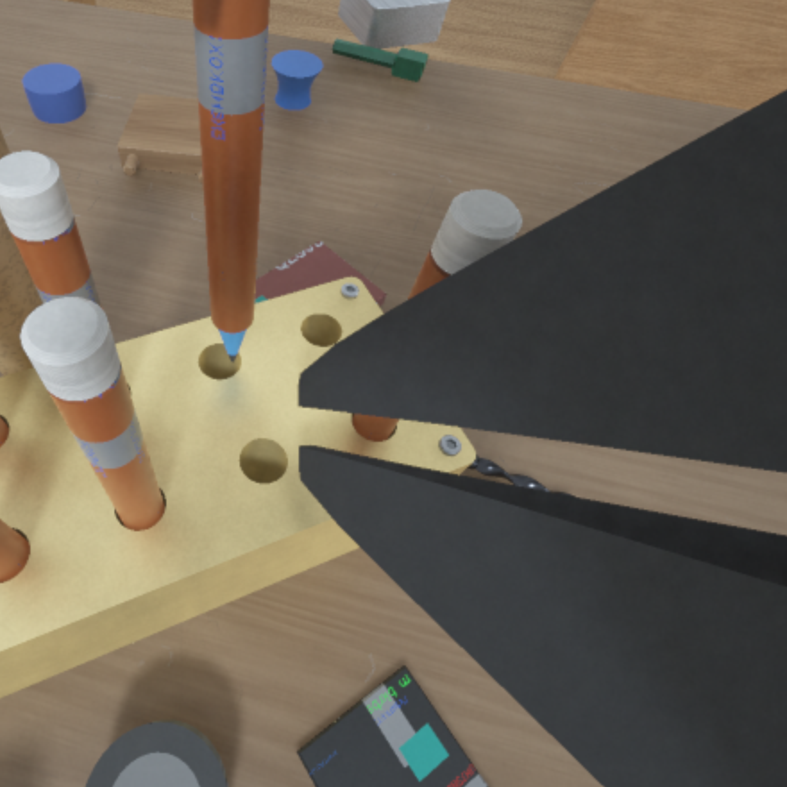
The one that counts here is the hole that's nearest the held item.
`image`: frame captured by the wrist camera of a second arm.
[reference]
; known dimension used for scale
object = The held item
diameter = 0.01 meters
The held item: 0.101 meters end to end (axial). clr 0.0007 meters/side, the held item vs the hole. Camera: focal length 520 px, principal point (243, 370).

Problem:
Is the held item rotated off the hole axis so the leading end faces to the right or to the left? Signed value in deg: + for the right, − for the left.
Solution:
1
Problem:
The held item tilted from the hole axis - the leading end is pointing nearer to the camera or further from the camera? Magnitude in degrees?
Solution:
nearer, 1 deg
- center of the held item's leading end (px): (232, 360)
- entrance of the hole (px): (219, 361)
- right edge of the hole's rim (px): (241, 361)
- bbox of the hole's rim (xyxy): [198, 343, 241, 379]
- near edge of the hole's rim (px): (219, 379)
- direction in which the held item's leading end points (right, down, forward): [-0.01, 0.55, 0.84]
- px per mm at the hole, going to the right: 3.8
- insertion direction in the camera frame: [-0.03, 0.53, 0.84]
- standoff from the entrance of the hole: 1.3 mm
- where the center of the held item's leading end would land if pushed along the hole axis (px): (232, 363)
